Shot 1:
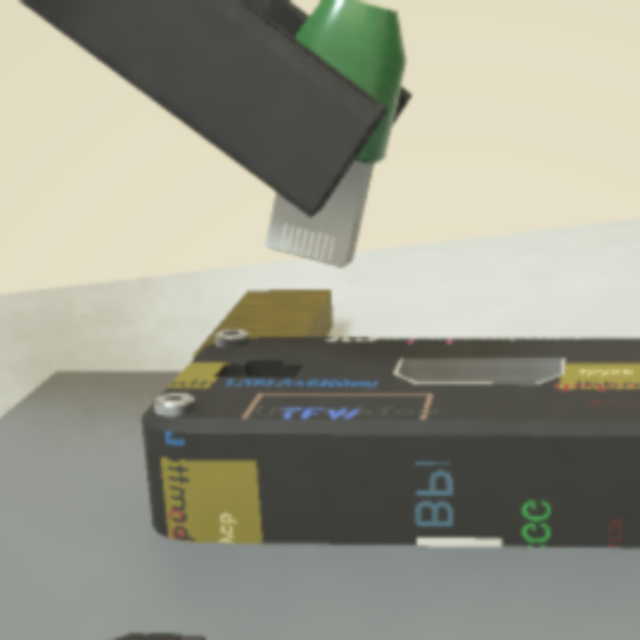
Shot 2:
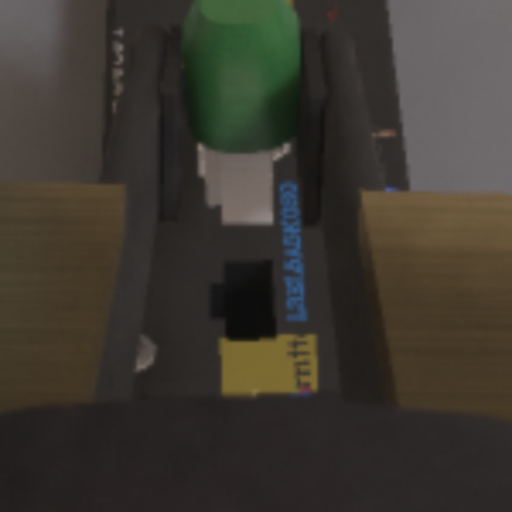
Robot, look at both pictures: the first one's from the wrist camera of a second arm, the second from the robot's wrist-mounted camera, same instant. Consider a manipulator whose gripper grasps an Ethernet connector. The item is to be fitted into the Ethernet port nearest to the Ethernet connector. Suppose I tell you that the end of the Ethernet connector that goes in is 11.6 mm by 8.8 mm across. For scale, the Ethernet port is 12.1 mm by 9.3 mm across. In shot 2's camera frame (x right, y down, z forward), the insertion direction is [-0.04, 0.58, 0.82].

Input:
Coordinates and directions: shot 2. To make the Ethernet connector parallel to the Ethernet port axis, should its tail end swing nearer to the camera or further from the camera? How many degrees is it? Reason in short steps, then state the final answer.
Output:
If it were straight, the Ethernet connector would be seen about 27° from end-on
It's seen about 42° from end-on
Its tail end leans 42 - 27 = 15° further from the camera, so its bottom points nearer to the camera
Answer: nearer, 15 degrees

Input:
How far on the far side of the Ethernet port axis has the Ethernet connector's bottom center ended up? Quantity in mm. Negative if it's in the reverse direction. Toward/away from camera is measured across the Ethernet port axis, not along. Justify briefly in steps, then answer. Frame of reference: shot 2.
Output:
Shot 2: bottom at (248, 192), Ethernet port at (249, 299)
Shot 1: bottom at (309, 255), Ethernet port at (258, 370)
Let g be the gap along the axis, d the offset away from shot 2's camera, and s the offset to the right in shot 2
s ≈ -1.0 mm
In shot 2 it looks 14.3 mm out along the axis: 0.39 g + 0.92 d + 0.01 s = 14.3
In shot 1 it looks 15.9 mm out along the axis: 0.97 g - 0.08 d - 0.25 s = 15.9
Solving: g = 16.8 mm, d = 8.4 mm
Answer: 8.4

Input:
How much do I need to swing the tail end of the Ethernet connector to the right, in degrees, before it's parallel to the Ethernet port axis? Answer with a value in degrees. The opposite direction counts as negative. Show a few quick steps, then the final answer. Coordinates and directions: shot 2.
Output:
Bottom at (248, 192)
30 mm back along its center line: (240, 27)
If it were straight, that would be at (255, 75)
The difference has a component of 18.0 px to the left
At about 8.33 px/mm, that's 18.0 / 8.33 = 2.2 mm
Its tail end leans asin(2.2 / 30) = 4° that way, so its bottom points to the right
Answer: 4
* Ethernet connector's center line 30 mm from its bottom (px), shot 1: (354, 38)
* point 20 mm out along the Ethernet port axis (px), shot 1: (249, 234)
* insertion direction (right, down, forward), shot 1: [0.02, 0.92, 0.39]
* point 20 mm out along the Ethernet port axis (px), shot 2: (253, 239)
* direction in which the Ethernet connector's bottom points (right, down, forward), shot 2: [0.02, 0.76, 0.64]
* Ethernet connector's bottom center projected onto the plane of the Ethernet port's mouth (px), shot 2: (245, 245)
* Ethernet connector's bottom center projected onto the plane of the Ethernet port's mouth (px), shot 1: (315, 370)

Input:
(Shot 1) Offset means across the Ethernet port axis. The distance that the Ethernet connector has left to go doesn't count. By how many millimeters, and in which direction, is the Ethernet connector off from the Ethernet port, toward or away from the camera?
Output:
1.4 mm toward the camera

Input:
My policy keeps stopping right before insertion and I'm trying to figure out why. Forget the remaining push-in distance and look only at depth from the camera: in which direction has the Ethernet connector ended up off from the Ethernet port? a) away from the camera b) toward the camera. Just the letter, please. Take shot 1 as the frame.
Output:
b
